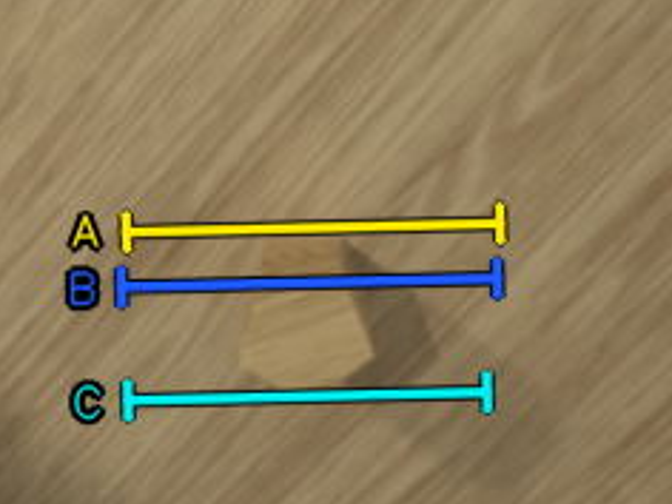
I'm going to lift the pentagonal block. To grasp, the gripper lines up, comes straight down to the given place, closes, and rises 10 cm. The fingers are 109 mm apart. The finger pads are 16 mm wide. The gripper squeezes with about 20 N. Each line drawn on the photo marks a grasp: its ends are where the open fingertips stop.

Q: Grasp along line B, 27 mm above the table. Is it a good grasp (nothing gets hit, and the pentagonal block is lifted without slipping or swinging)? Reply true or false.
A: true
